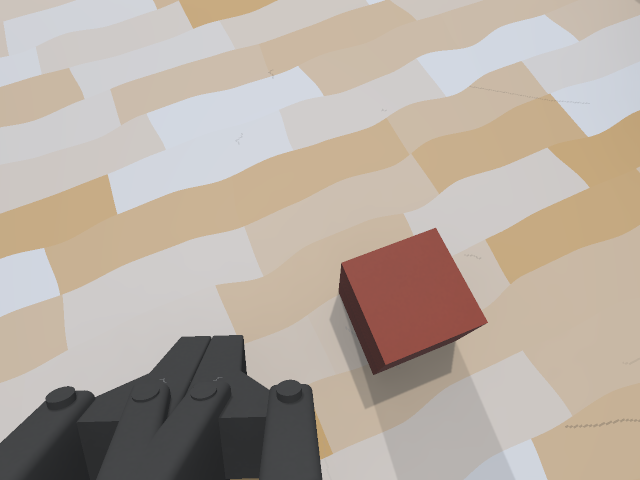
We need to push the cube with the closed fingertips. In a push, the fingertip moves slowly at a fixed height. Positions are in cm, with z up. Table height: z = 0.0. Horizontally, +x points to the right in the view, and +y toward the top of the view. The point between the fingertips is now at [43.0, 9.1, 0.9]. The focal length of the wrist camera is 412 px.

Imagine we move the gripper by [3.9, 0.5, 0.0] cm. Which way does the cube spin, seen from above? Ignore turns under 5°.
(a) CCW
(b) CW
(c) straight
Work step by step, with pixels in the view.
The push goes from [214, 360] to [375, 340].
In the view, it goes mostly right.
The center of mass is at [403, 305]. Projected to the push's height, it's at [400, 308].
The push's line passes below the center of mass.
Pushing right, below the center of mass, turns it counterclockwise.
Answer: a

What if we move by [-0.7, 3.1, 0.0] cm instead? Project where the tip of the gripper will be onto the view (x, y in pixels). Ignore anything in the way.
[199, 241]

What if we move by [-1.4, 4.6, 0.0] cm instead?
[180, 192]

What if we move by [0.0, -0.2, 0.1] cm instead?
[212, 369]

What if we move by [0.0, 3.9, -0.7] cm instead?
[234, 226]

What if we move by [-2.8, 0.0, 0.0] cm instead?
[99, 360]

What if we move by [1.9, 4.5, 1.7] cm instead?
[293, 160]
